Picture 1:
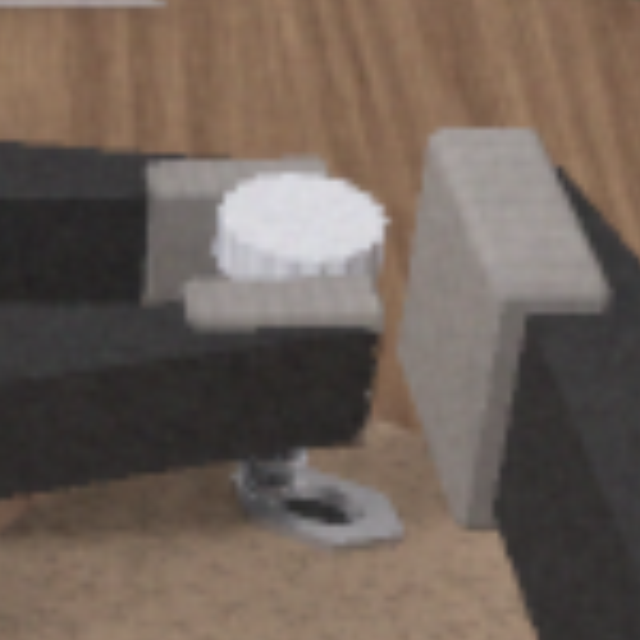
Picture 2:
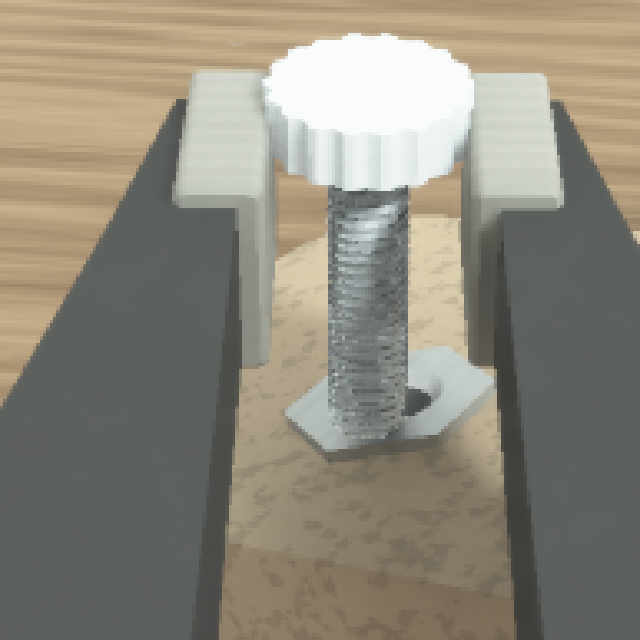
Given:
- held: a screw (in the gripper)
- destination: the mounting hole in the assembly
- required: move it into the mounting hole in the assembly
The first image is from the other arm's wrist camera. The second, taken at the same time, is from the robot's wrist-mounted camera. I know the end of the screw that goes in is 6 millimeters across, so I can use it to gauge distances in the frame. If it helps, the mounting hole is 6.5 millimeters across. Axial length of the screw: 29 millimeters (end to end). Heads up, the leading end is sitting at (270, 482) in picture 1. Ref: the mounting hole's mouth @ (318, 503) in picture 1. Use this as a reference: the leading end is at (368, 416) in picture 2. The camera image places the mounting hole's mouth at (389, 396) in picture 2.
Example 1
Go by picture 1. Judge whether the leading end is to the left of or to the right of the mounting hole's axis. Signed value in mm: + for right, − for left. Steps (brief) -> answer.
Leading end at (270, 482), mounting hole at (318, 503)
Gap along the axis ≈ 0.9 mm
Pushed straight in, it lands at (268, 491)
Its miss has a component of 51.0 px left
Scale that way ≈ 11.04 px/mm
Offset = 51.0 / 11.04 = 4.6 mm
So: -4.6
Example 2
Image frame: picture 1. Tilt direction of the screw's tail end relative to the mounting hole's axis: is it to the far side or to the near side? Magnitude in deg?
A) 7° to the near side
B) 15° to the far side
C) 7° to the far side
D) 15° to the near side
D
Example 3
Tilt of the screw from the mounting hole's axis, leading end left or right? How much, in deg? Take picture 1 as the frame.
right, 5°
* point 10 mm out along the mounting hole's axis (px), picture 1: (342, 404)
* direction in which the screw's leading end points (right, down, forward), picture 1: [0.00, 0.82, 0.57]
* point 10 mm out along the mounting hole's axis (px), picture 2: (362, 282)
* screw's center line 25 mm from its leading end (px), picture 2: (368, 132)
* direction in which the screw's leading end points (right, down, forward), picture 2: [-0.01, 0.84, 0.54]
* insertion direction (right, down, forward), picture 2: [0.20, 0.90, 0.39]
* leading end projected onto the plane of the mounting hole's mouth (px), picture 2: (370, 426)
